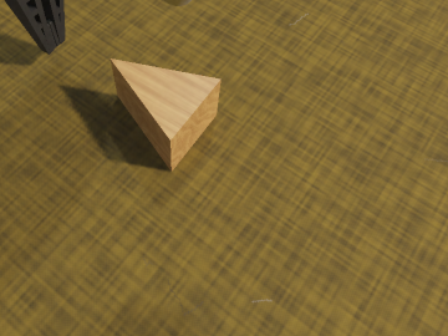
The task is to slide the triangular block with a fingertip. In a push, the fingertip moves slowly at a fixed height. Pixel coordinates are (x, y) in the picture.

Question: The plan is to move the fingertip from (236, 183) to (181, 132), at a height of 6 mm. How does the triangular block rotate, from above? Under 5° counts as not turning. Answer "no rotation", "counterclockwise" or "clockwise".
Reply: no rotation
